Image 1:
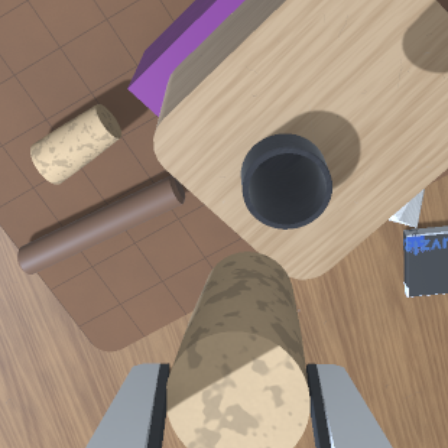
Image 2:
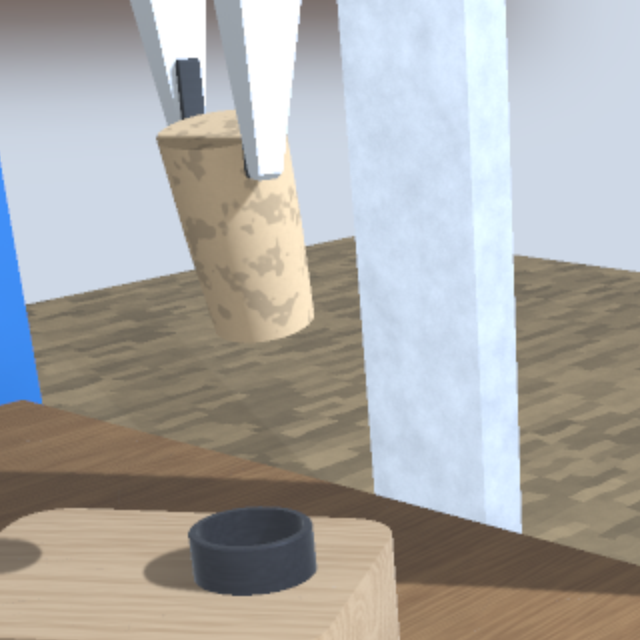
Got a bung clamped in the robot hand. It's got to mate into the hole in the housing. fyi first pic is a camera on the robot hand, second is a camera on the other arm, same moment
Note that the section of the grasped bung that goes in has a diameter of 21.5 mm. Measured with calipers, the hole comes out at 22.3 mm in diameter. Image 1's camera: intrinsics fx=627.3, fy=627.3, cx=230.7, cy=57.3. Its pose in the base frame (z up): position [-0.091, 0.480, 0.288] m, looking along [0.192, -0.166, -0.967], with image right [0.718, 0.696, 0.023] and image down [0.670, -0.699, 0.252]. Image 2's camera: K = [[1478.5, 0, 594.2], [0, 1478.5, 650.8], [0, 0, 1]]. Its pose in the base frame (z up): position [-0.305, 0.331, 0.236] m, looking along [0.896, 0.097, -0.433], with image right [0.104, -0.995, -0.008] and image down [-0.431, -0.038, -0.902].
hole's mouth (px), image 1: (287, 189)
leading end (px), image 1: (249, 294)
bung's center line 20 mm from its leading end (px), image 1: (243, 344)
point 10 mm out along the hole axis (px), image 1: (291, 206)
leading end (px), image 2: (264, 321)
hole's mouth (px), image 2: (250, 526)
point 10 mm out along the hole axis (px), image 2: (245, 482)
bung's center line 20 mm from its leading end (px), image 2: (241, 220)
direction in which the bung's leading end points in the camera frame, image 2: [0.08, 0.80, 0.59]
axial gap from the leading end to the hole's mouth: 46 mm
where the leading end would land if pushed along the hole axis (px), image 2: (287, 542)
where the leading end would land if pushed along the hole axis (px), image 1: (240, 195)
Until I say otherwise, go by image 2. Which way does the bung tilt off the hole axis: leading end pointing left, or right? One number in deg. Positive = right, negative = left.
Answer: 7
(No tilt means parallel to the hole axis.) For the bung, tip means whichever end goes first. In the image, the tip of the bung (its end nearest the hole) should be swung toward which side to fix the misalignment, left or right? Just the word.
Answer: left
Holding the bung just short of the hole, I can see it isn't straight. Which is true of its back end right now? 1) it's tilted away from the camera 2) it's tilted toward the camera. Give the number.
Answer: 2
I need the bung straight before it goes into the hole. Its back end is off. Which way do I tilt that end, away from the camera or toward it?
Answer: Away from the camera.
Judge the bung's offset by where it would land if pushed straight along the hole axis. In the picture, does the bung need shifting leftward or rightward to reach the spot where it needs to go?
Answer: It needs shifting leftward.
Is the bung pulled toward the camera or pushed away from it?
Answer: pulled
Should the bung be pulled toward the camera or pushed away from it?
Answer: pushed
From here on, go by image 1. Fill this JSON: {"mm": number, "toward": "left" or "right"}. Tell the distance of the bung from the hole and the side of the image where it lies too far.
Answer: {"mm": 13, "toward": "left"}
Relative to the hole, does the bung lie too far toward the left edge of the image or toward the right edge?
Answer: It lies too far toward the left edge.
